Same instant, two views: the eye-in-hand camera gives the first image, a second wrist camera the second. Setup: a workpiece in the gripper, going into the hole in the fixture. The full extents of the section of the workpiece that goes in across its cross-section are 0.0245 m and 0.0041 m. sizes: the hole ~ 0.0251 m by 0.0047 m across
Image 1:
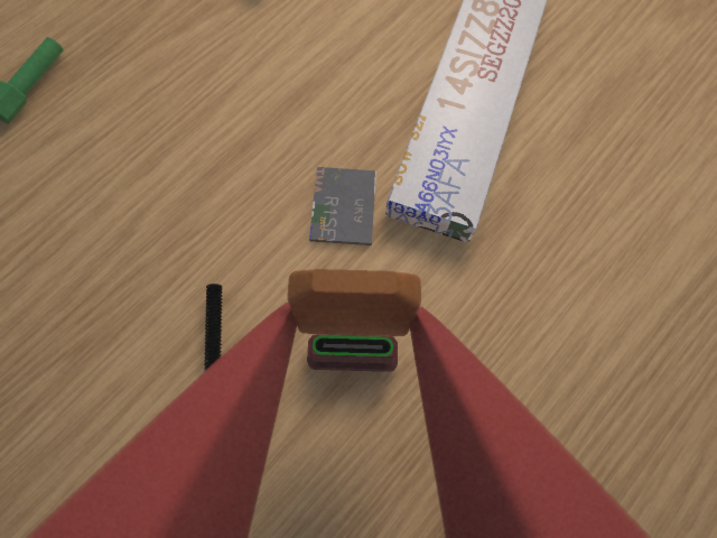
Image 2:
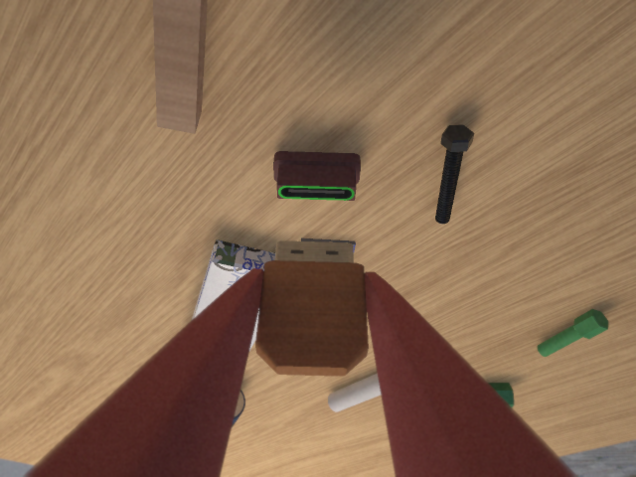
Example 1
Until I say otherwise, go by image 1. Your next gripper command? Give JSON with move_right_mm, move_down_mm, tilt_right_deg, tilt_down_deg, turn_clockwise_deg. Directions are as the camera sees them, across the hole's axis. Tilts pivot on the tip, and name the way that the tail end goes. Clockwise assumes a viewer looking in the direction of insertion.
{"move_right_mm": 0.0, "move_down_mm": -0.1, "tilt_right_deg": 0, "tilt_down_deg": 0, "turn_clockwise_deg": 0}
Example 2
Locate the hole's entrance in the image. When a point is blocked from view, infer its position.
(352, 345)
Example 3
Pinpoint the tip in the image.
(353, 328)
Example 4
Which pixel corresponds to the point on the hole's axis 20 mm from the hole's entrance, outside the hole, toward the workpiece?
(353, 331)
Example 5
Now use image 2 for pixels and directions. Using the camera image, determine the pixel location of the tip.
(314, 245)
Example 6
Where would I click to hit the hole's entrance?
(316, 193)
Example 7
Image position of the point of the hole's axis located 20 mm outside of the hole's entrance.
(315, 236)
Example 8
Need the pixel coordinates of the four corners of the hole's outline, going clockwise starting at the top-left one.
(281, 187), (351, 189), (350, 198), (281, 196)
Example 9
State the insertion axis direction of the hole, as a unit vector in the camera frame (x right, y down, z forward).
[0.02, -0.76, 0.65]
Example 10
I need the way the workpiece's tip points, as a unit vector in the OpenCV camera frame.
[0.02, -0.76, 0.65]
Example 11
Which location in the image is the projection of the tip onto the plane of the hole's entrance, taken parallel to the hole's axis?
(316, 192)
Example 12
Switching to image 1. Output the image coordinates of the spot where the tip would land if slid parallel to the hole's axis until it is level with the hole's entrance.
(352, 346)
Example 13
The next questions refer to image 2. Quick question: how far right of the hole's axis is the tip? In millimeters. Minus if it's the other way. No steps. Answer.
0
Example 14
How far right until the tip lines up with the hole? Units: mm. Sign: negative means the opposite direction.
0
